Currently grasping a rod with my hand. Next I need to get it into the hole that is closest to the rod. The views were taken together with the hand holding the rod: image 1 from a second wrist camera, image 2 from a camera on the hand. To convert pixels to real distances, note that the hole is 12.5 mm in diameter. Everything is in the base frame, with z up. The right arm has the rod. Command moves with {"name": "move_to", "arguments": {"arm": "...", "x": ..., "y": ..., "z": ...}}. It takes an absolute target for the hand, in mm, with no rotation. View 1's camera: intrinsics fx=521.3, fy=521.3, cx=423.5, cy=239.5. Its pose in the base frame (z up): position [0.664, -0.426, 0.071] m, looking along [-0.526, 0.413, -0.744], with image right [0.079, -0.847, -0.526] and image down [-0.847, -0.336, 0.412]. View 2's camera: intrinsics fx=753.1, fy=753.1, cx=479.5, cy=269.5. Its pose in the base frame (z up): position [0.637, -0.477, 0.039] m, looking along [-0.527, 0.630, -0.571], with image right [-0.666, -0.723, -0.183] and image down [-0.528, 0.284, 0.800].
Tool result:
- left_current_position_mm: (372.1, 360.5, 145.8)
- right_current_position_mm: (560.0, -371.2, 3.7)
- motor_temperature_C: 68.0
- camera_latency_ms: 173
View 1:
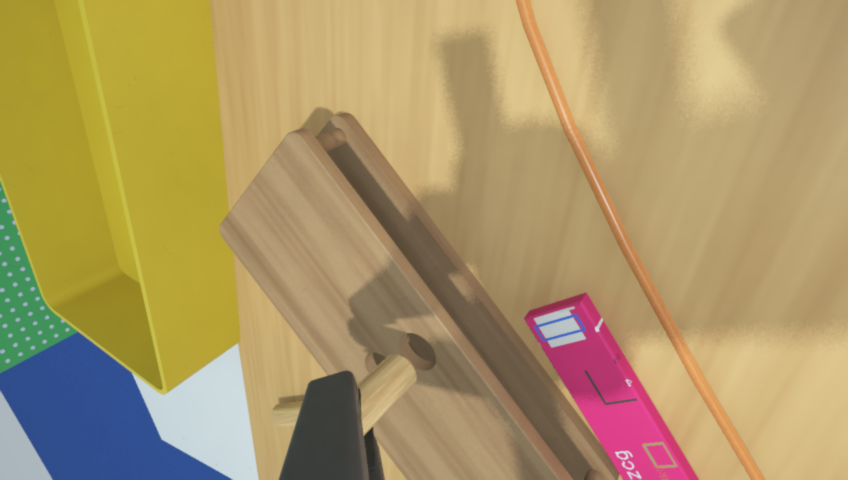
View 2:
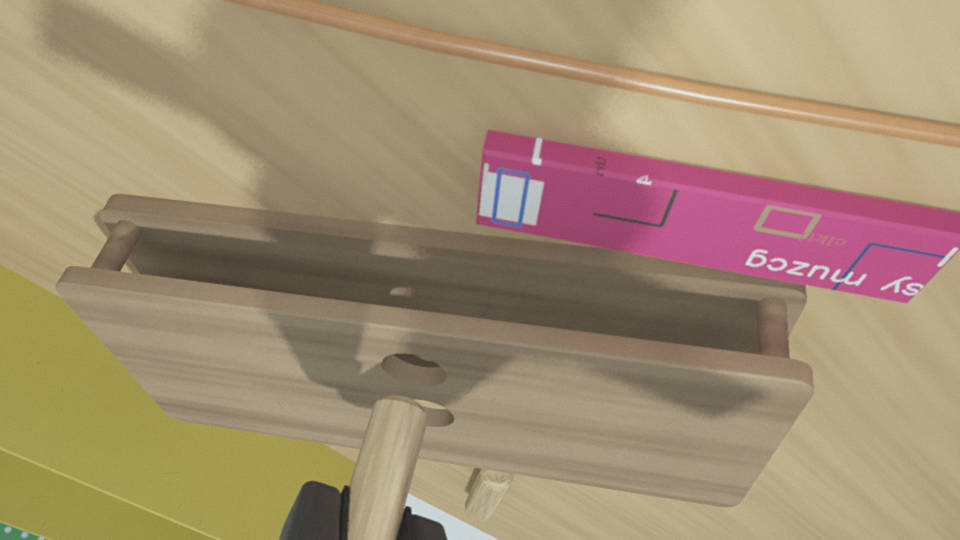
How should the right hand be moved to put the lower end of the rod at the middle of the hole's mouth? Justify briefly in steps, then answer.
Now at (560.0, -371.2, 3.7)
Move by (-0.9, 0.8, -7.5)
x: 560.0 - 0.9 = 559.1
y: -371.2 + 0.8 = -370.4
z: 3.7 - 7.5 = -3.8
Answer: {"name": "move_to", "arguments": {"arm": "right", "x": 559.1, "y": -370.4, "z": -3.8}}

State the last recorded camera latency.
173 ms

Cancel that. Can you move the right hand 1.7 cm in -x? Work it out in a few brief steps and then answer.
Now at (560.0, -371.2, 3.7)
Move by (-17.0, 0.0, 0.0)
x: 560.0 - 17.0 = 543.0
y: -371.2 + 0.0 = -371.2
z: 3.7 + 0.0 = 3.7
Answer: {"name": "move_to", "arguments": {"arm": "right", "x": 543.0, "y": -371.2, "z": 3.7}}
